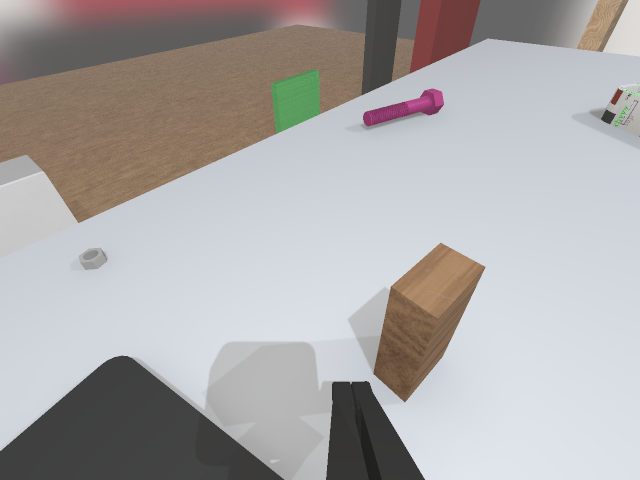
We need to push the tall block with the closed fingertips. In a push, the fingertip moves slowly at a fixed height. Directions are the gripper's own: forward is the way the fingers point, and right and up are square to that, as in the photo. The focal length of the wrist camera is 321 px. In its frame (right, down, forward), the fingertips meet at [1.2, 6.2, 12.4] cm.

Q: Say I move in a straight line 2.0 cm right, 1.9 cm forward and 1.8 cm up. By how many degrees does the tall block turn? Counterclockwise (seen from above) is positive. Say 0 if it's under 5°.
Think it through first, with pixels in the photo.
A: The push goes from [351, 399] to [391, 337].
In the photo, it goes mostly up.
The center of mass is at [421, 327]. Projected to the push's height, it's at [416, 343].
The push's line passes left of the center of mass.
Pushing up, left of the center of mass, turns it clockwise.
Answer: -31

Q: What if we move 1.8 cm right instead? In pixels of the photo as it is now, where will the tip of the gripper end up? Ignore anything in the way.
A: [397, 399]

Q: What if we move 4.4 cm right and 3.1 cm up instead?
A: [464, 317]

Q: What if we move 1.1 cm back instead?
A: [353, 414]
